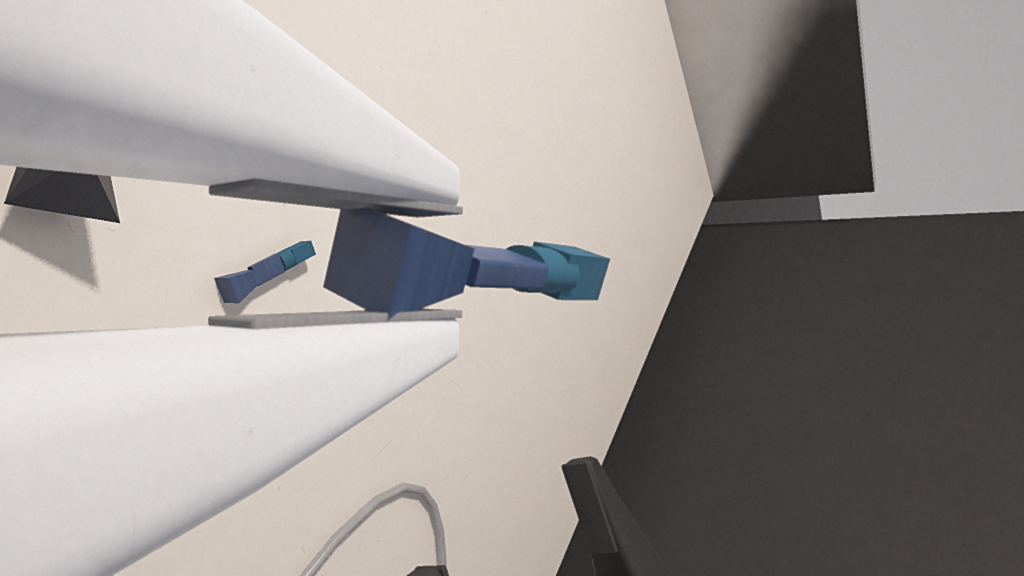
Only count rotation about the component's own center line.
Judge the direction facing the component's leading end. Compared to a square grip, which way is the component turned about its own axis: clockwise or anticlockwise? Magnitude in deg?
Anticlockwise, 17.7°
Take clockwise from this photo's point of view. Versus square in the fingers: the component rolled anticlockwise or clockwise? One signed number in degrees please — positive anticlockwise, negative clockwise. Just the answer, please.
-17.7
